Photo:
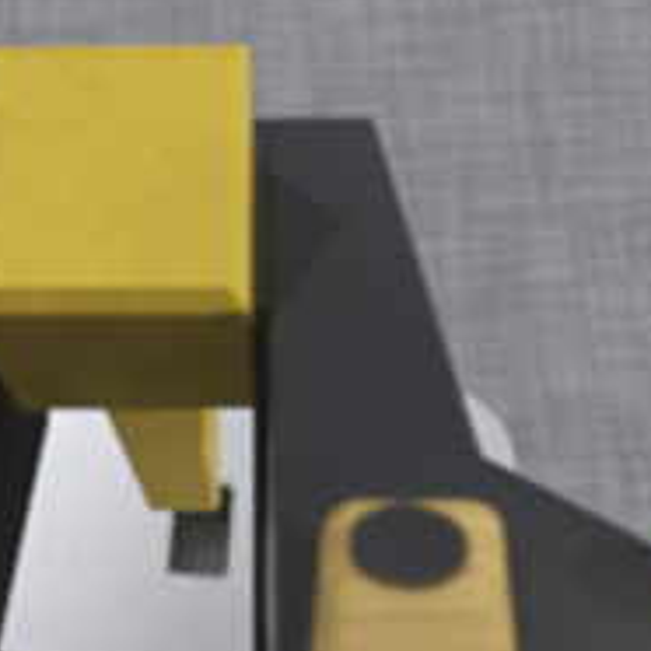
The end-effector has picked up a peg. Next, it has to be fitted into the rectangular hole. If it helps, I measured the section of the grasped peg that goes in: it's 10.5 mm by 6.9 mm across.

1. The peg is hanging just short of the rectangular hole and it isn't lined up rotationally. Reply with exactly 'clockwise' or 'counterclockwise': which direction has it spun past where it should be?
counterclockwise
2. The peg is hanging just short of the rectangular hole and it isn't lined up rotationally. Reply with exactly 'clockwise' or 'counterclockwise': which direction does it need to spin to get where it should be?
clockwise
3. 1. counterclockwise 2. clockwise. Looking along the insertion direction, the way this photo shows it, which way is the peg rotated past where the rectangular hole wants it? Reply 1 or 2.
1
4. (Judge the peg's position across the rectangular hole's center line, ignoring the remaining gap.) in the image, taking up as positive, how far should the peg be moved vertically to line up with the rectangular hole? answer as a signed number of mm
+1 mm
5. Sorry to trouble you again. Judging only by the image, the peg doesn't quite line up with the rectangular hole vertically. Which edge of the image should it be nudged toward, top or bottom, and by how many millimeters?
Top, 1 mm
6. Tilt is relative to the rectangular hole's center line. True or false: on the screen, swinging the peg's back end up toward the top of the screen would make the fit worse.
False
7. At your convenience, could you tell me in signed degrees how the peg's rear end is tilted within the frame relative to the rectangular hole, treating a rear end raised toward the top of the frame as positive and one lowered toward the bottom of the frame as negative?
-3°
